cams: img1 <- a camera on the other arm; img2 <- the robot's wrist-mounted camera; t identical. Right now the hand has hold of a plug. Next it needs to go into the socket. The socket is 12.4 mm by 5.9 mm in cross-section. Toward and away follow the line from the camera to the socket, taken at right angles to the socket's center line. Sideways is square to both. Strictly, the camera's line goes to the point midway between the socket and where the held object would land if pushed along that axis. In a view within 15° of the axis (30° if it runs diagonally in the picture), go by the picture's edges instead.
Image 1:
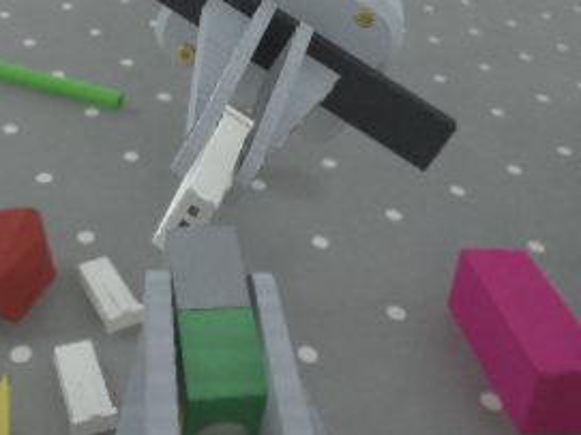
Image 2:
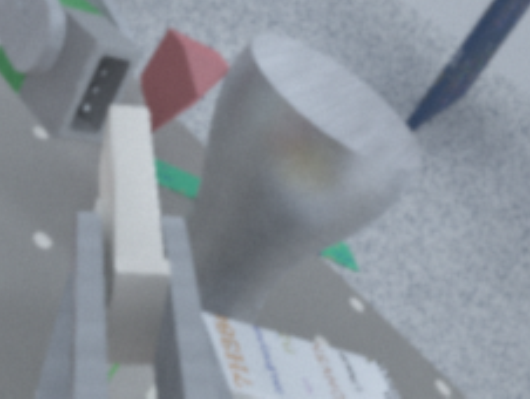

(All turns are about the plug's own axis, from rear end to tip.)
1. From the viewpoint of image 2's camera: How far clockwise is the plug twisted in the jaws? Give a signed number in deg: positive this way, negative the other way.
0

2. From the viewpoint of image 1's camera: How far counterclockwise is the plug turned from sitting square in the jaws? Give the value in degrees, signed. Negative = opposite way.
0

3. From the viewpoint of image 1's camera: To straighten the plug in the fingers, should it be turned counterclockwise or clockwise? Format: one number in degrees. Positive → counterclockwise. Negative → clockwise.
0
